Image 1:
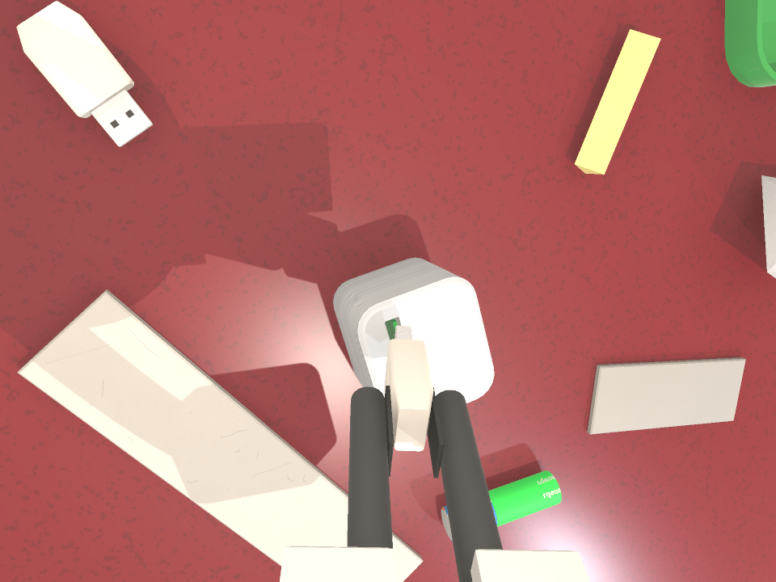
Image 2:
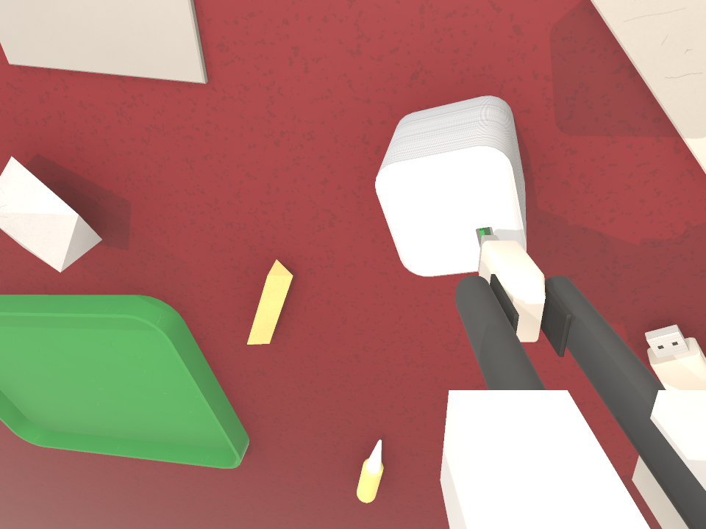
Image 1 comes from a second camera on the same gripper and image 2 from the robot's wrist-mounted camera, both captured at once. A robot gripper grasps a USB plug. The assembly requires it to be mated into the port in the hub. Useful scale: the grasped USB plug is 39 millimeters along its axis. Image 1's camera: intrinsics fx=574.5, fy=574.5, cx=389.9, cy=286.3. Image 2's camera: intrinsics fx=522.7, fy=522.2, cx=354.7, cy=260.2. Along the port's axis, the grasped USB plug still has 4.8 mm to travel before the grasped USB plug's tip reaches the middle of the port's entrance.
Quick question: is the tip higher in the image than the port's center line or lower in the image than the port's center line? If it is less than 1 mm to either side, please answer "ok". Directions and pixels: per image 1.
ok
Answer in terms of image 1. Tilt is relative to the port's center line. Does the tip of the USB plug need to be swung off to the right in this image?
No.
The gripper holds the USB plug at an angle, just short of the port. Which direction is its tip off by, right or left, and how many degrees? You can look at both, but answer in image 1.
Right, 14 degrees
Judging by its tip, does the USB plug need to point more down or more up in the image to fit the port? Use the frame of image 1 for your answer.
down
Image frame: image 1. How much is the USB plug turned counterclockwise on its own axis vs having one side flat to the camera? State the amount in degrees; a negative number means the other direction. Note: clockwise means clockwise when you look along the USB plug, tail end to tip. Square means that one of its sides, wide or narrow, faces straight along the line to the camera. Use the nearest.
-11
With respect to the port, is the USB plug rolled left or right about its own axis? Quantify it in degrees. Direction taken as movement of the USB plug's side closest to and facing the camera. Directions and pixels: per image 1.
Right, 18 degrees
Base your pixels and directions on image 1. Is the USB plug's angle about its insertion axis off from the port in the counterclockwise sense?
No.
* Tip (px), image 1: [401, 342]
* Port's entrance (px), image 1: [396, 337]
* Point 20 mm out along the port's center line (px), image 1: [419, 358]
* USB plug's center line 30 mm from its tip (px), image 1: [408, 407]
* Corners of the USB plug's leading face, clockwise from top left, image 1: [395, 325], [410, 325], [407, 359], [392, 358]
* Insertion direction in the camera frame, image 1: [-0.30, -0.21, 0.93]
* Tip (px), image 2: [486, 253]
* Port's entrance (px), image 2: [487, 243]
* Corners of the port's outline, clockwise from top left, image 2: [475, 228], [491, 226], [499, 258], [483, 260]
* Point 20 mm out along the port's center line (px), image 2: [484, 286]
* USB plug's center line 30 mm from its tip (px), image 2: [515, 300]
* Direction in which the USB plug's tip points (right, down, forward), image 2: [-0.01, -0.41, 0.91]
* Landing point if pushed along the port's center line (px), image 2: [487, 243]
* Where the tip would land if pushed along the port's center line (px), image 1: [396, 337]
